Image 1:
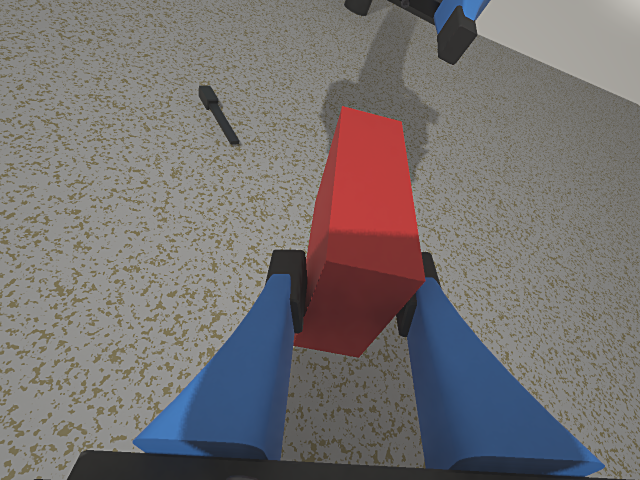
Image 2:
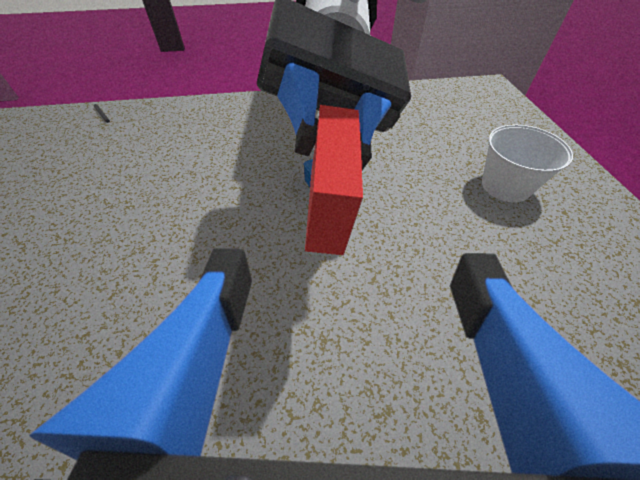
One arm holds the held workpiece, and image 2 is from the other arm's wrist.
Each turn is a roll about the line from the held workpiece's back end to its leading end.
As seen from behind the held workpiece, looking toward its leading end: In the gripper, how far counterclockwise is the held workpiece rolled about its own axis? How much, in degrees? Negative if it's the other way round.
-14
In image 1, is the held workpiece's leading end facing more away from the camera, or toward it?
Away
